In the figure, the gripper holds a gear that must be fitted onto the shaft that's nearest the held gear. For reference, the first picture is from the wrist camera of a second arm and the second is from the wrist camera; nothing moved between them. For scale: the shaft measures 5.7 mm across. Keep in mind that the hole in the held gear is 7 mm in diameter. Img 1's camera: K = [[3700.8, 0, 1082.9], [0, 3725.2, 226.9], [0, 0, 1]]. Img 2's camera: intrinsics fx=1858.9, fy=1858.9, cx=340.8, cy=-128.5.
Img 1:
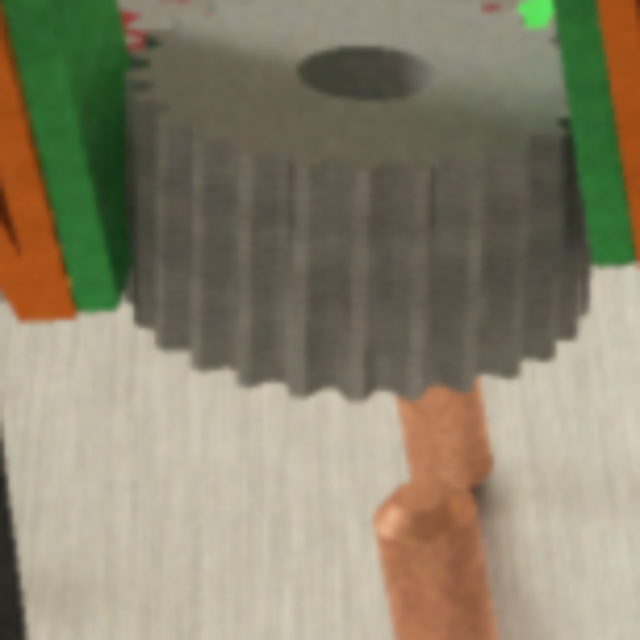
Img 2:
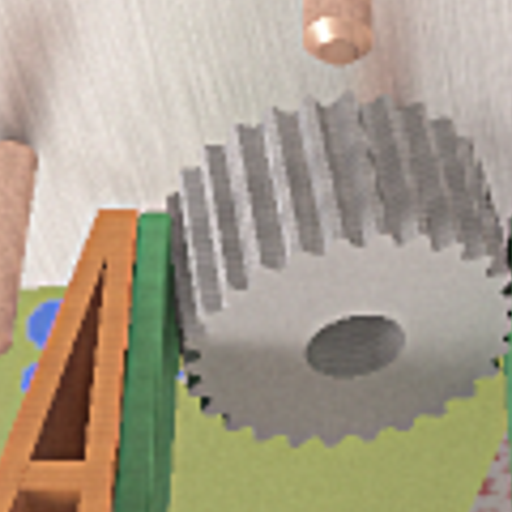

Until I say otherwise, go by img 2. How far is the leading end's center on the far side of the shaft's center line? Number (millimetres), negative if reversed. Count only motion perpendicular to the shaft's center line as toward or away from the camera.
1.4

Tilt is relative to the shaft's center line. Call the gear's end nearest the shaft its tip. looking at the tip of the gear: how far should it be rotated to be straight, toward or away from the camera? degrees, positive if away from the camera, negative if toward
-4°

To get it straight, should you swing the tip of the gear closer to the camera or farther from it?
closer
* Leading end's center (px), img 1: (360, 294)
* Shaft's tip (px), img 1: (420, 494)
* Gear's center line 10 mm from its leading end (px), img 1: (365, 119)
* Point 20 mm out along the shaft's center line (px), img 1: (363, 171)
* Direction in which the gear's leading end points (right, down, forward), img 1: [-0.11, 0.90, 0.42]
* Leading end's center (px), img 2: (324, 204)
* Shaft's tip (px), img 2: (338, 52)
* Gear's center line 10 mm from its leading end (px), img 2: (348, 315)
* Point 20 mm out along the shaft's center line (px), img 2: (338, 267)
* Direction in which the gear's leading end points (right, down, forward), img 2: [-0.18, -0.64, 0.75]
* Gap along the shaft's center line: 13.6 mm
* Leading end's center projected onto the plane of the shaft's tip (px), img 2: (325, 63)
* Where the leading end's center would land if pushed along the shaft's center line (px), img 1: (399, 510)

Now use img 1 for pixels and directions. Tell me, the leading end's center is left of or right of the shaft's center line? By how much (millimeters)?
Left, 1.3 mm

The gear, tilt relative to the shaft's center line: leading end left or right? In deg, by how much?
Left, 11°

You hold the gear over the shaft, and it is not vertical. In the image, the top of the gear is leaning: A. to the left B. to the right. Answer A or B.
B
